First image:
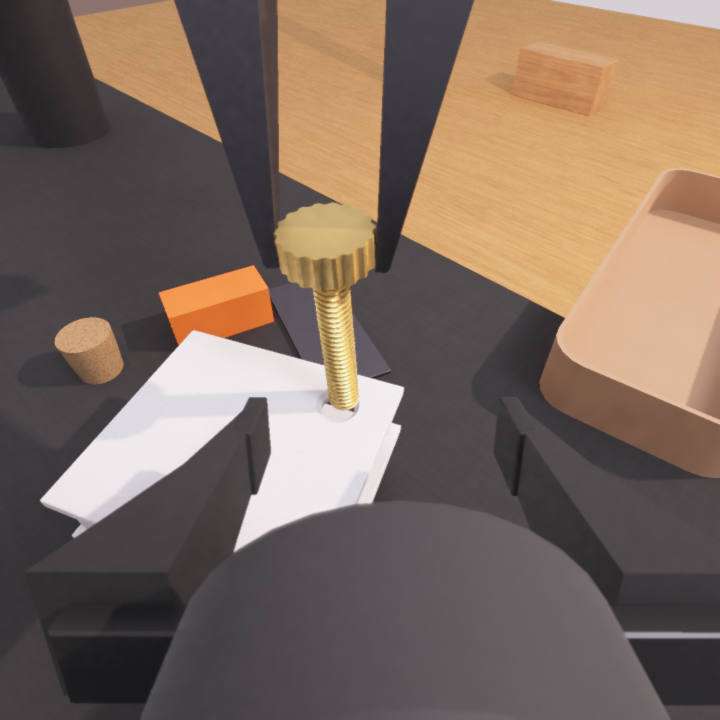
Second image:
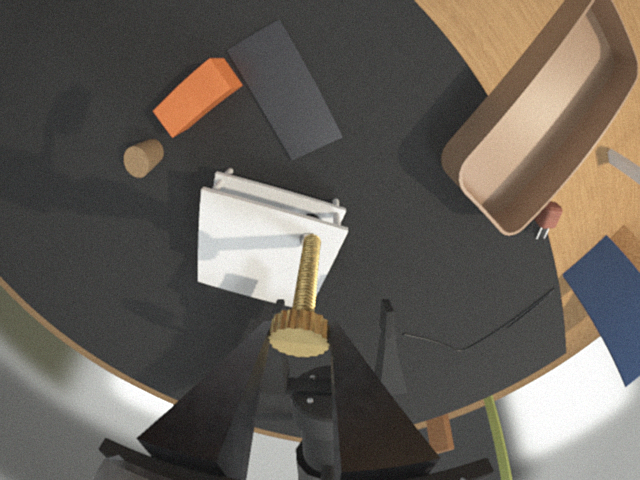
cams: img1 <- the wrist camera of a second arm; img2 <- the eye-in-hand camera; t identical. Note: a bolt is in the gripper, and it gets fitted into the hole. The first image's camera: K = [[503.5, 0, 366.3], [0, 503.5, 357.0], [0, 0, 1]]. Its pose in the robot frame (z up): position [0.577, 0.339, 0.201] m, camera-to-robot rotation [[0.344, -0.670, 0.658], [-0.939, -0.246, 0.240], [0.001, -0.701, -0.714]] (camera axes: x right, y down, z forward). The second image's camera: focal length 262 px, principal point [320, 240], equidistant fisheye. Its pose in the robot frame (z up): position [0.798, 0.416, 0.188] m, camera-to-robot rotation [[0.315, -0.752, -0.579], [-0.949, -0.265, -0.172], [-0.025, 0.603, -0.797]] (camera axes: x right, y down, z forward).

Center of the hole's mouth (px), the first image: [337, 404]
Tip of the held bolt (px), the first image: [344, 399]
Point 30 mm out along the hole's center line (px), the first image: [334, 350]
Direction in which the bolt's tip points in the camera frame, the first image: [0.04, 0.68, 0.73]
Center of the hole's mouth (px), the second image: [308, 243]
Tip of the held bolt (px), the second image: [312, 240]
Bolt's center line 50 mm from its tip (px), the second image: [304, 298]
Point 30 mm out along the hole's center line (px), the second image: [305, 274]
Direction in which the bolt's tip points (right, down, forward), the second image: [0.06, -0.62, 0.78]
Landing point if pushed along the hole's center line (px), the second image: [312, 240]
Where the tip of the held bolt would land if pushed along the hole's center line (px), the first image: [344, 399]
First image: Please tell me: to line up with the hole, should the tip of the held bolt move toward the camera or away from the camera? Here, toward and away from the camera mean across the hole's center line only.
Toward
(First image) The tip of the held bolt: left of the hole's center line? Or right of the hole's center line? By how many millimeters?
Right, 2.8 mm
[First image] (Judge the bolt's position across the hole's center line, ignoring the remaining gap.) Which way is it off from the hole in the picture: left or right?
Right
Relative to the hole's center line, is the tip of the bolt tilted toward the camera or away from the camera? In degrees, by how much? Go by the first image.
Away, 1.3 deg
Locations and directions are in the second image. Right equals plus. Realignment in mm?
-2.3 mm
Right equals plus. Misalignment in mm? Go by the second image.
2.3 mm
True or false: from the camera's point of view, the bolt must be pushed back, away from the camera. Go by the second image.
True
